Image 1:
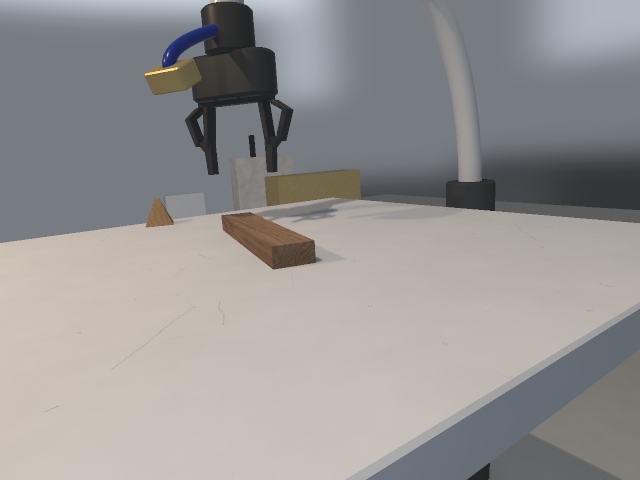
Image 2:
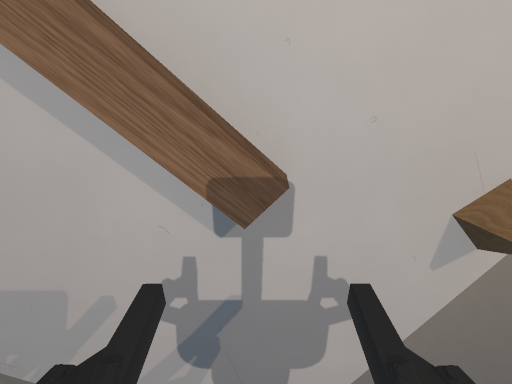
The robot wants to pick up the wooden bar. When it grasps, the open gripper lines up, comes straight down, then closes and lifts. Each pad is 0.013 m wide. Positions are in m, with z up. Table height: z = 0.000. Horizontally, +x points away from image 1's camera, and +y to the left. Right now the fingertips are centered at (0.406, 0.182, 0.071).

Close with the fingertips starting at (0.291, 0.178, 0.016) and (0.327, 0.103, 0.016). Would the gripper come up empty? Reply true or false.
false
